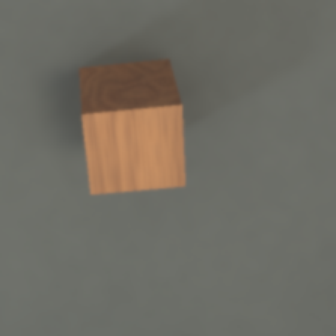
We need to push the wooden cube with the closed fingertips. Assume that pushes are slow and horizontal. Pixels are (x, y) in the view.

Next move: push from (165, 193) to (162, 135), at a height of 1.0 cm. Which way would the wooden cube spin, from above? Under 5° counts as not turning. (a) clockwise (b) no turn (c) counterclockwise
c

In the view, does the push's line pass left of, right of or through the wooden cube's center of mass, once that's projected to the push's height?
Right of it

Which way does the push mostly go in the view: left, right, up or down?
up
